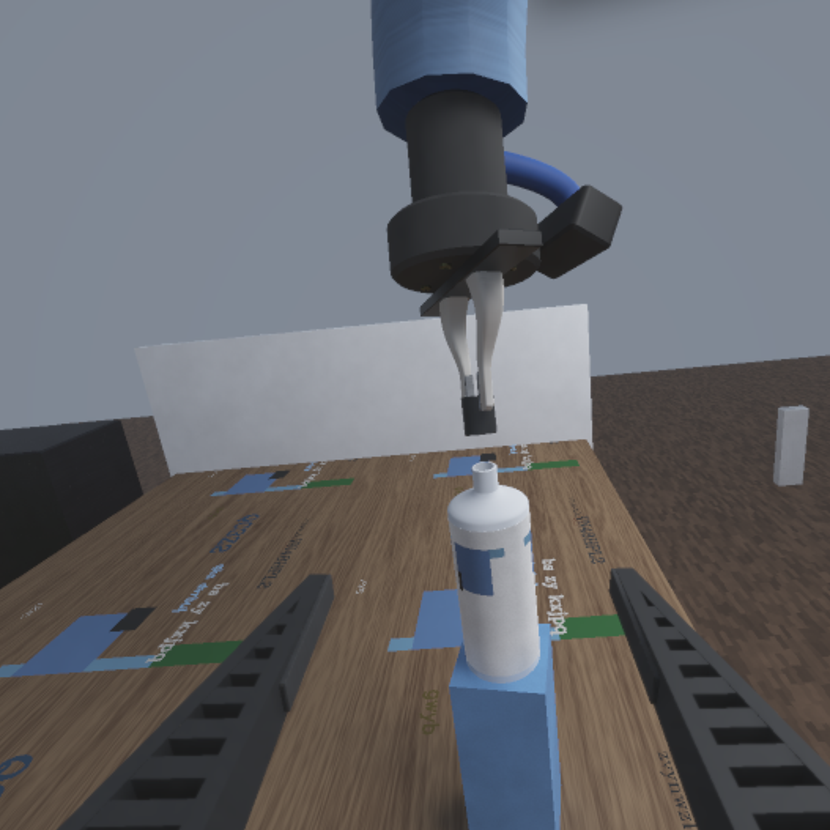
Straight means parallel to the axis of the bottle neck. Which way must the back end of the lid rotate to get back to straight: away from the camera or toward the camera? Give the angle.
Toward the camera, 16°
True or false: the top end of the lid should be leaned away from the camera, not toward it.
False
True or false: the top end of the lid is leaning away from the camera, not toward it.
True
